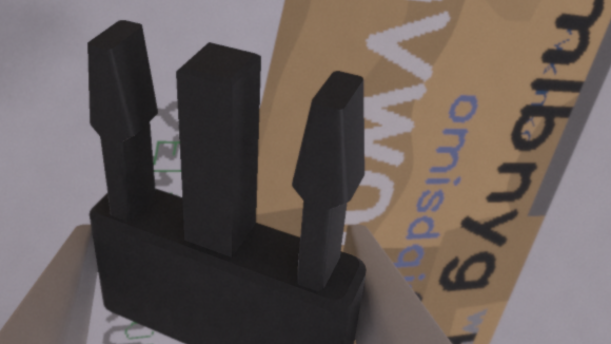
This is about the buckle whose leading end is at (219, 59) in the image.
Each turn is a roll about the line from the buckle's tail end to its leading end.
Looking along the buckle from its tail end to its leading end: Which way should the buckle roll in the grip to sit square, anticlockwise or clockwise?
Clockwise
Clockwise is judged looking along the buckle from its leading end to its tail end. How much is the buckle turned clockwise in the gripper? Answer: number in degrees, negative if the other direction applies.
+27.3
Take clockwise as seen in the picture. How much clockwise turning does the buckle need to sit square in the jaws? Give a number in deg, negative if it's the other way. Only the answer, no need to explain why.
-27.3
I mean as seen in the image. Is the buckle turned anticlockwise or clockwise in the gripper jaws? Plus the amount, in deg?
27.3° clockwise
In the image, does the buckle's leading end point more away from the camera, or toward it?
Toward
